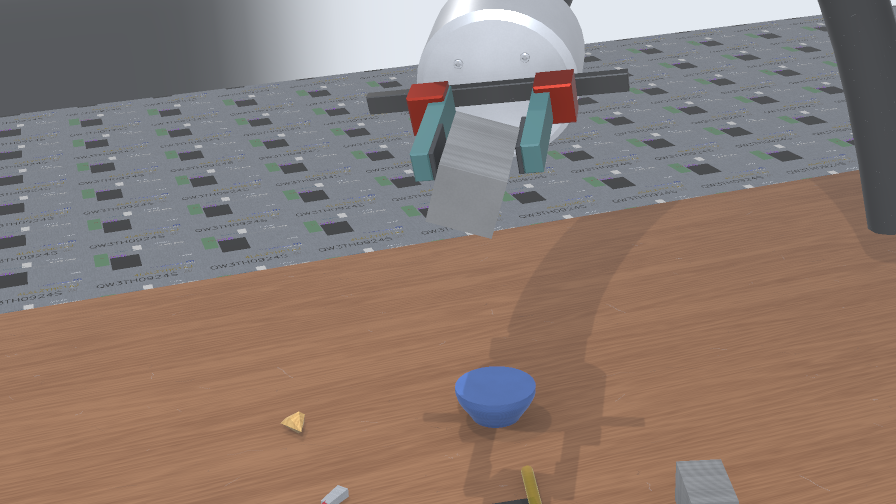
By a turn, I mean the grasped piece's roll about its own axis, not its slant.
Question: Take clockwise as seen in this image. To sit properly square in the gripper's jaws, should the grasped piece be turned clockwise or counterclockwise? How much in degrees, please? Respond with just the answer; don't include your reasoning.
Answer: 22° counterclockwise

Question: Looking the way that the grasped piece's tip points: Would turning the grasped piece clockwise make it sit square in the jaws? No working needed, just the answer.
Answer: Yes
